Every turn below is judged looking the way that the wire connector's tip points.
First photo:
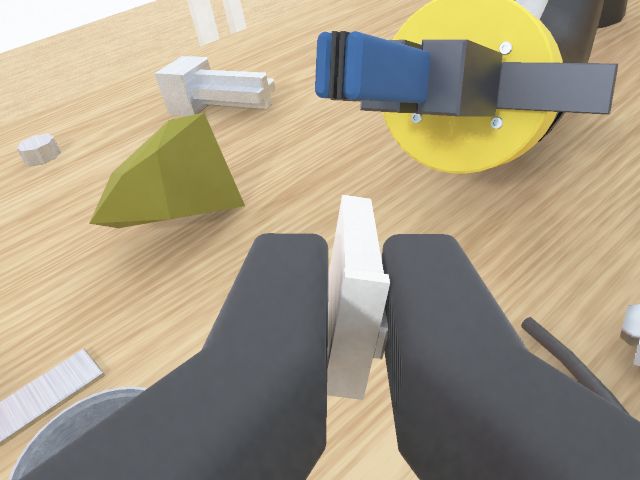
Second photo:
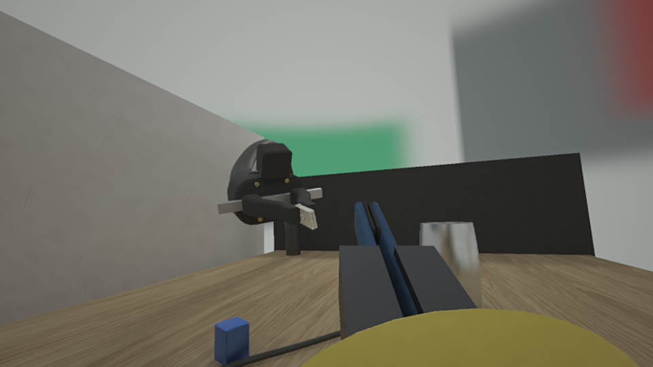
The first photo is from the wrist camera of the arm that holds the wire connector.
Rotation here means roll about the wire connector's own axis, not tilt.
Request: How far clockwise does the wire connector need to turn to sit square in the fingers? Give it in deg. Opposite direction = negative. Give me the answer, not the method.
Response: -9
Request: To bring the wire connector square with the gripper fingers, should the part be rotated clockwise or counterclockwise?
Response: counterclockwise
